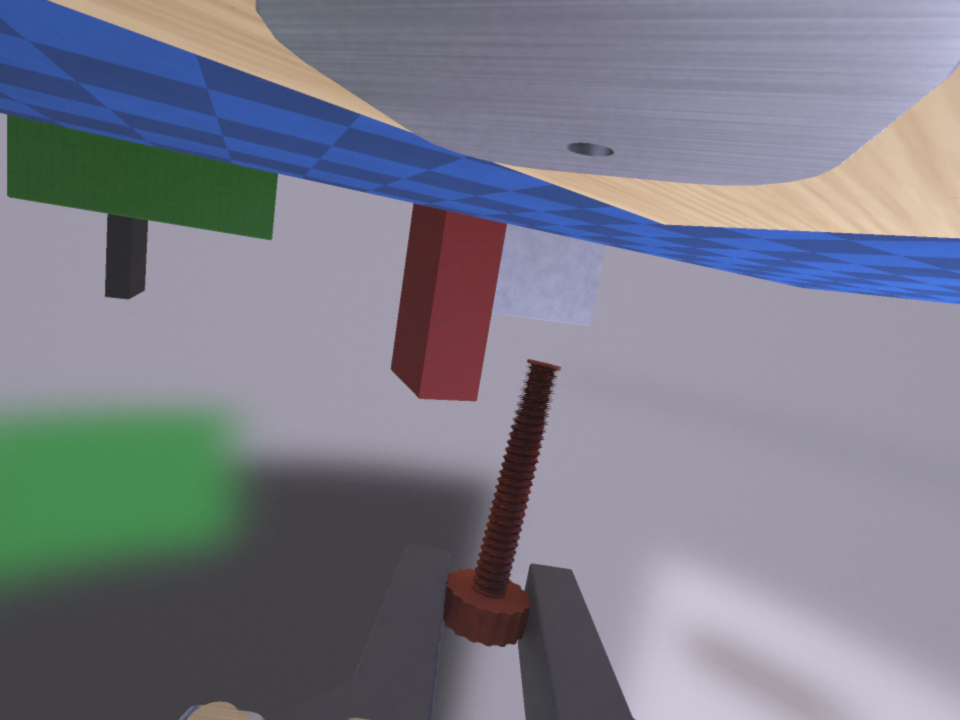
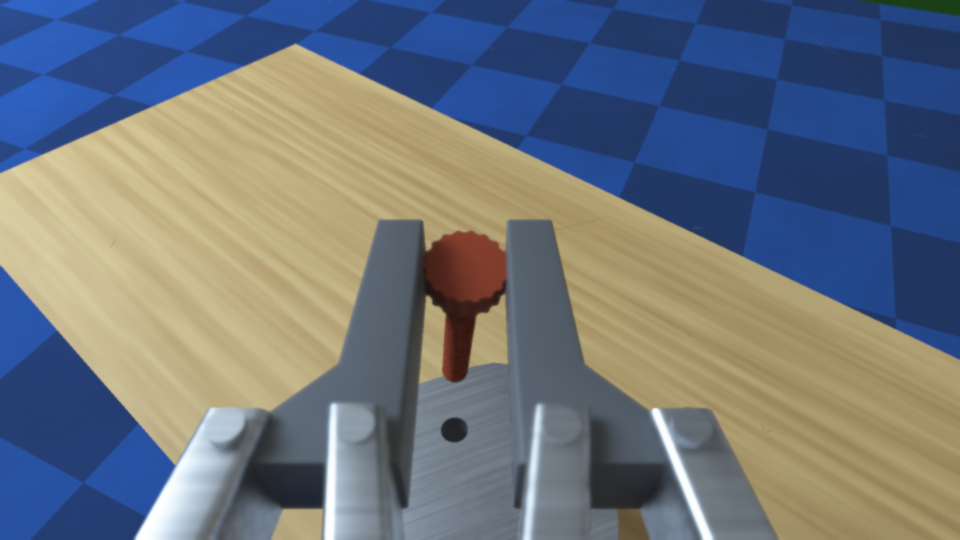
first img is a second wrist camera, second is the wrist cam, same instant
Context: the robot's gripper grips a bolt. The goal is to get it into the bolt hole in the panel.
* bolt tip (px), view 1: (544, 362)
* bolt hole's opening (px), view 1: (589, 149)
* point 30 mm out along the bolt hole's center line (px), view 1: (553, 335)
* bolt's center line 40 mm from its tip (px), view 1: (485, 601)
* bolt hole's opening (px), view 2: (454, 429)
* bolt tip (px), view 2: (454, 371)
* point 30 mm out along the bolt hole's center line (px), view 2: (450, 367)
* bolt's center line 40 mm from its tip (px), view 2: (465, 275)
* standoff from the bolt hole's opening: 34 mm
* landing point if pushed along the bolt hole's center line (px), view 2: (458, 442)
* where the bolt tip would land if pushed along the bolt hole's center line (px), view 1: (587, 142)

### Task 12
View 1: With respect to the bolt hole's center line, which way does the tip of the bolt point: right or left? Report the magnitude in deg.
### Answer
right, 3°

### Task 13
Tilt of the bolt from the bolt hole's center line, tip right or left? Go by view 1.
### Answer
right

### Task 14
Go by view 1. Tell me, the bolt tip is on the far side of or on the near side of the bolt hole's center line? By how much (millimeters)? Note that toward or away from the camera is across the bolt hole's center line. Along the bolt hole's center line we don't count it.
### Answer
near side, 4 mm

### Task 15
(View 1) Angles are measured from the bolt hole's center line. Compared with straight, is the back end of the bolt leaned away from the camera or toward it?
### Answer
Toward the camera
